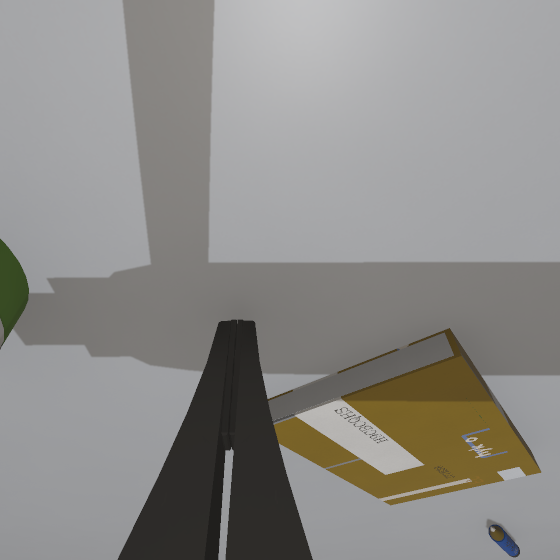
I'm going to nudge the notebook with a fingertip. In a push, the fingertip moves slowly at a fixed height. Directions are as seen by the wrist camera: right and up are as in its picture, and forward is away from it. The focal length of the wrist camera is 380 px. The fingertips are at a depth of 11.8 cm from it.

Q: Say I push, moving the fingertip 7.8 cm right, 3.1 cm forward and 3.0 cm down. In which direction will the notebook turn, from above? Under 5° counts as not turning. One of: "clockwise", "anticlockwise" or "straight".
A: clockwise

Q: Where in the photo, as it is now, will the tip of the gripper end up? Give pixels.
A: (445, 394)

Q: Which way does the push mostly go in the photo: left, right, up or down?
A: right

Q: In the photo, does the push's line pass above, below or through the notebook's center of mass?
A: Above it

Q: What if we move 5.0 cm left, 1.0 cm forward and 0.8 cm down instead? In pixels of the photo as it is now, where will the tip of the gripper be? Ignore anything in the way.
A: (94, 347)
